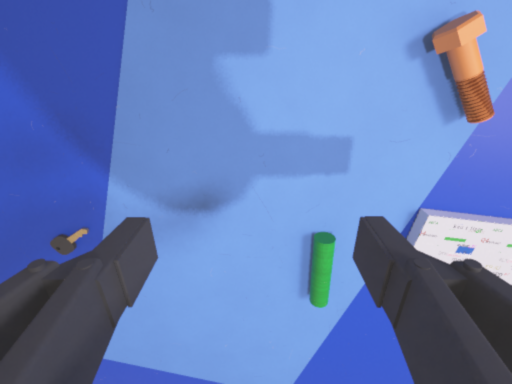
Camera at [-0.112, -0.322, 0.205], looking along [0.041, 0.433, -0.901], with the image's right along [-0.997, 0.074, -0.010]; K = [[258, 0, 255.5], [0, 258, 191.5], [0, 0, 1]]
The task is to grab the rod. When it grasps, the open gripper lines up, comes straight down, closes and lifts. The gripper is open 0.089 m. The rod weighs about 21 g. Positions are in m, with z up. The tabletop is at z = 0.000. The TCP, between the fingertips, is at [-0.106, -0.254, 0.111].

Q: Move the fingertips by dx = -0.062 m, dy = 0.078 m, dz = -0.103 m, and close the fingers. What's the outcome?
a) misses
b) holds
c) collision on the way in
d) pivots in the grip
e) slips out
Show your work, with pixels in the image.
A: Open fingertips: [281, 236] and [378, 236]
Their height above the table: 0.008 m
Way in: clear.
The fingers overlap it by 0.011 m from their tips.
Width at the pads: 0.019 m
Once gripped, the pads press on it head-on.
Weight: about 21 g
Center of mass: [321, 271], 0.036 m horizontally from the middle of where it's gripped
The pads can hold that.
Answer: b

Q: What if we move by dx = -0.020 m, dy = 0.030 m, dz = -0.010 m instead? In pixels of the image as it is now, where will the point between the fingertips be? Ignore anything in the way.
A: [296, 271]

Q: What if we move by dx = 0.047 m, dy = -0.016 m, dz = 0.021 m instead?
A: [115, 243]

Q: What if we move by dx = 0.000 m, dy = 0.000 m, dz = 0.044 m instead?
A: [252, 328]
